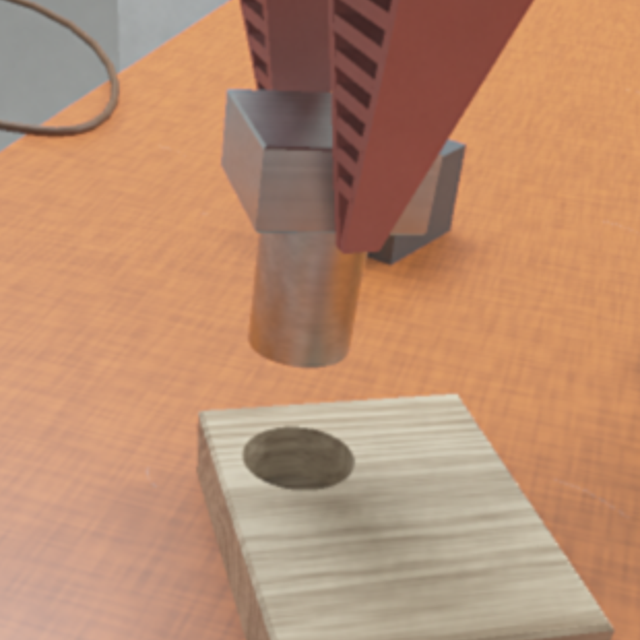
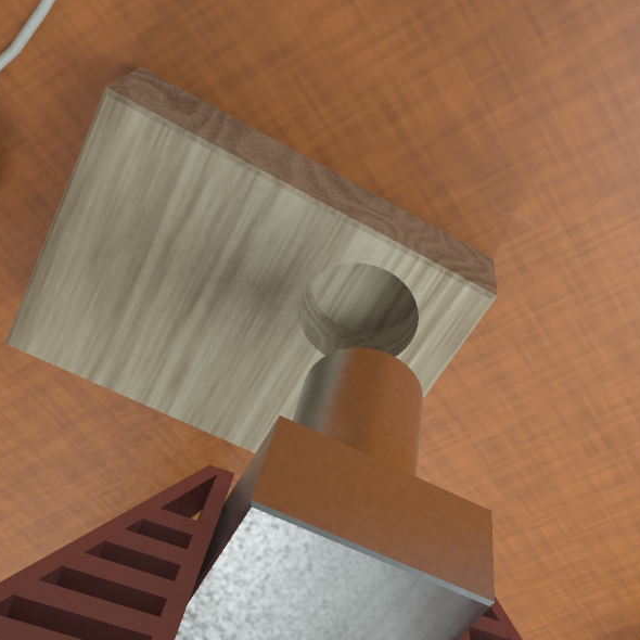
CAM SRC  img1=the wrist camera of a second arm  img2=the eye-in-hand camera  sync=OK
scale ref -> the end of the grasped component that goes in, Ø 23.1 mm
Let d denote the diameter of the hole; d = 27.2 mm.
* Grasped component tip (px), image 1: (298, 342)
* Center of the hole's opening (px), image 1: (298, 457)
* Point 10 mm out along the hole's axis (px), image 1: (302, 421)
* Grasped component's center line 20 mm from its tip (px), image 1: (310, 257)
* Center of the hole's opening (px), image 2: (358, 316)
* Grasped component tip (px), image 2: (363, 396)
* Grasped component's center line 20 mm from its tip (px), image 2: (347, 474)
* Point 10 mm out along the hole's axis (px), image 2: (353, 340)
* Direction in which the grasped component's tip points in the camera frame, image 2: [0.03, -0.47, 0.88]
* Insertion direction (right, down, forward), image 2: [0.01, -0.44, 0.90]
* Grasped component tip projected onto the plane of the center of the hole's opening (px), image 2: (376, 319)
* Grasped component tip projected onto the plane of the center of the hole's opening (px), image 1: (288, 448)
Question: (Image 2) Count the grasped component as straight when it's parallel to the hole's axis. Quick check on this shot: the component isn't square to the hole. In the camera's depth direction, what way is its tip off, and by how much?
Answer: Toward the camera, 3°
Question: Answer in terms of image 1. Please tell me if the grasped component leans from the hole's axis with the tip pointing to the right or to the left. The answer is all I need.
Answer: Left
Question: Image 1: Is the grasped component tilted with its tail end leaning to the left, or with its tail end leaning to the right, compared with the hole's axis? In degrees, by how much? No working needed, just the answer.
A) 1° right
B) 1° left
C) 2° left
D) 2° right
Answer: D
